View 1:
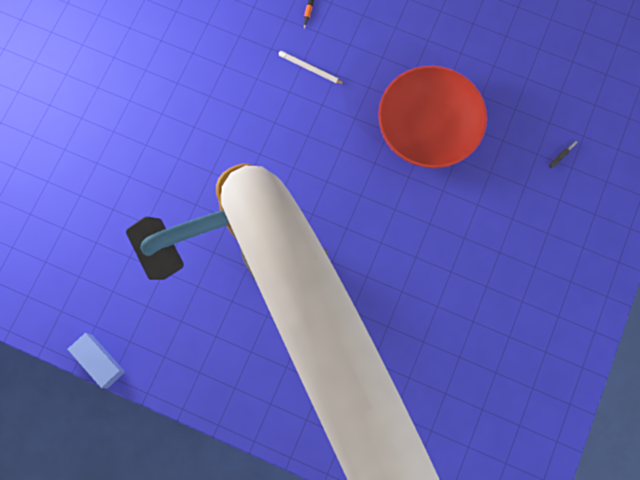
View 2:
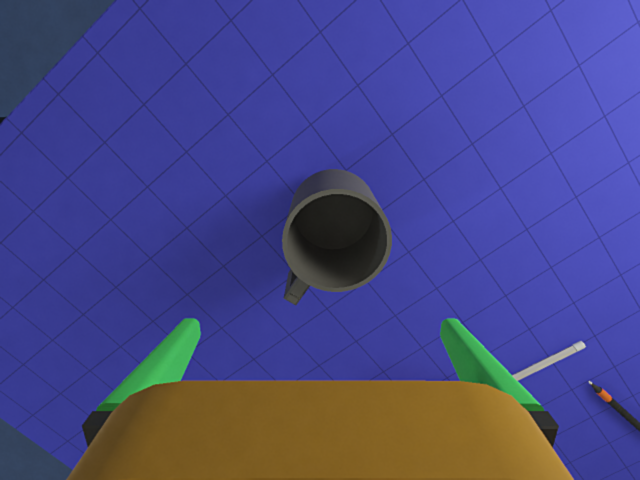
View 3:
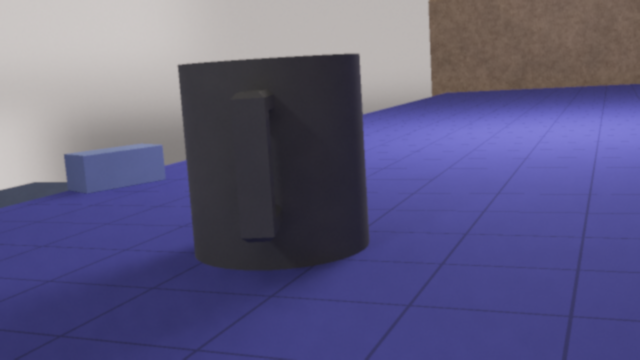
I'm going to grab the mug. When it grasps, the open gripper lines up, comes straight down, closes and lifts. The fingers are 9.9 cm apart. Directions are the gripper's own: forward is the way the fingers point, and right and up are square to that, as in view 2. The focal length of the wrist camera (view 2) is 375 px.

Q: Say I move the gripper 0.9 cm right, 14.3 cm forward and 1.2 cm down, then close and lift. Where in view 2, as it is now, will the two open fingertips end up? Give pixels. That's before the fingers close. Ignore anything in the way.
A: (268, 239) and (395, 239)

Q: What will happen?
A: It's held firmly, and lifts cleanly.
